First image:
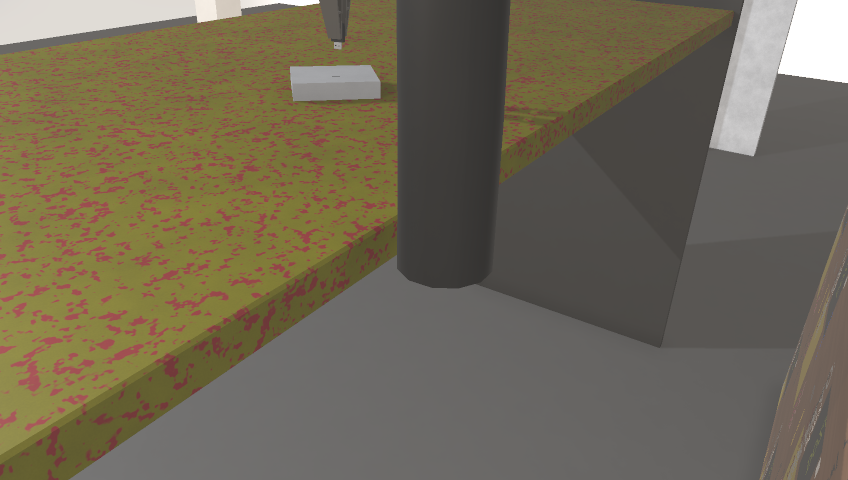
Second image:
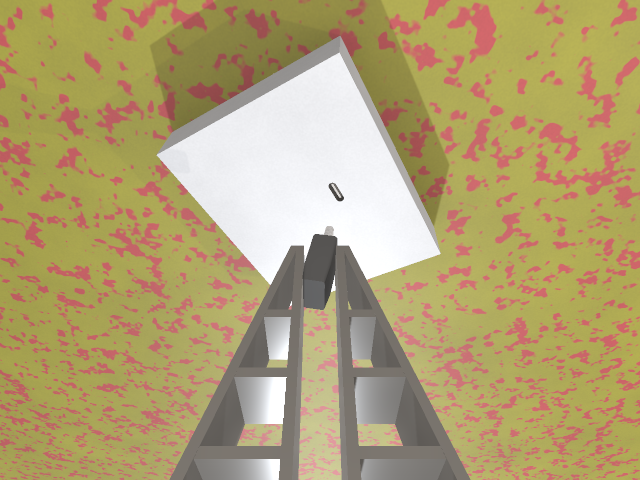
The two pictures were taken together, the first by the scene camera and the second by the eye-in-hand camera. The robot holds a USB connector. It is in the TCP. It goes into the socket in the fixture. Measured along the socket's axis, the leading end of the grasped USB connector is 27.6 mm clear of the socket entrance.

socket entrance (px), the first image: (336, 76)
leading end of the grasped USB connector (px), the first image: (337, 49)
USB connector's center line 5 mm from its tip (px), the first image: (337, 43)
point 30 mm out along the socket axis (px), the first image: (335, 46)
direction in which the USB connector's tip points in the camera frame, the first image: [-0.07, 0.94, 0.34]
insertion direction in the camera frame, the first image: [-0.03, 0.89, 0.46]
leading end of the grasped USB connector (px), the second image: (329, 235)
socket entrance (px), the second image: (336, 192)
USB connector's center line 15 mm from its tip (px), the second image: (320, 269)
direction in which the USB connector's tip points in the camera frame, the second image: [0.19, -0.63, 0.75]
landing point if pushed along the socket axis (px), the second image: (332, 186)
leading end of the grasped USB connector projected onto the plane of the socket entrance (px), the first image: (338, 76)
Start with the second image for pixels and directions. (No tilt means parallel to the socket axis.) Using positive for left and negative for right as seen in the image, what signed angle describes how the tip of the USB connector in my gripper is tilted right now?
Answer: -8.1°
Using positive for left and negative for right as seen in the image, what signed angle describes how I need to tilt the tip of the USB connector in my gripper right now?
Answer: 8.1°
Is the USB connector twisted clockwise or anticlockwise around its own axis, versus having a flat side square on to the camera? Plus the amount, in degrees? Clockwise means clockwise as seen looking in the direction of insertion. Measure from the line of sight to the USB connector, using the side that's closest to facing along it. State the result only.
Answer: 11.1 degrees anticlockwise
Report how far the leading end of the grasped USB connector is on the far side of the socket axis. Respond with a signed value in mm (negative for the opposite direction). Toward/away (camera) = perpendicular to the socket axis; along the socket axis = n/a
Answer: -2
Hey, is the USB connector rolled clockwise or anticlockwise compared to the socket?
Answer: clockwise
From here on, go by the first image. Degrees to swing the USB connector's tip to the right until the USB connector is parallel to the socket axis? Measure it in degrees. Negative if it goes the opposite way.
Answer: 3.4
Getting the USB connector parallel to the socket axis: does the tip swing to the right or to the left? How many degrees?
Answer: 3.4 degrees right
